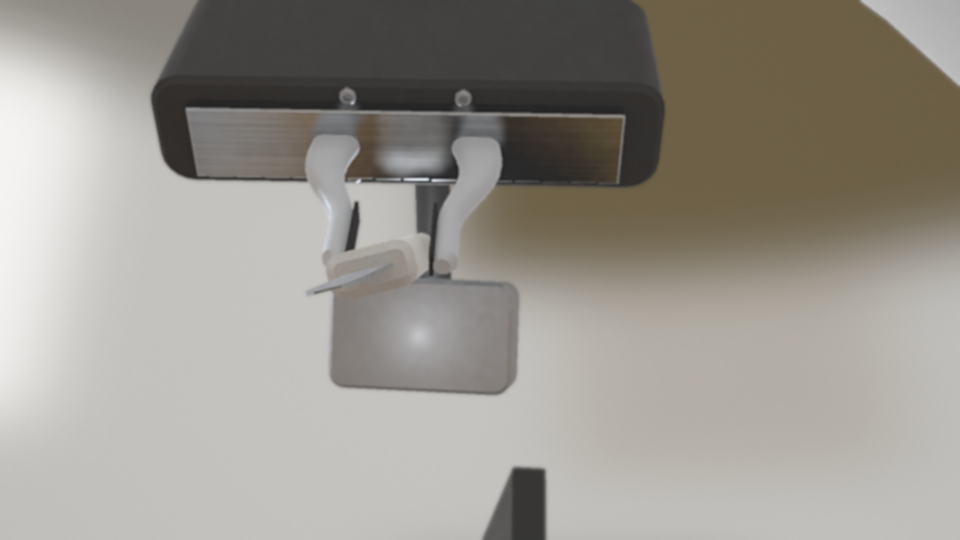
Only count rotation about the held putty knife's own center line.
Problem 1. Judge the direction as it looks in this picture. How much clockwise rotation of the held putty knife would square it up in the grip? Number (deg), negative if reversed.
15

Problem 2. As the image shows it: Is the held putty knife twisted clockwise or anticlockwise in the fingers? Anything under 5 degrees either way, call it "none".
Anticlockwise
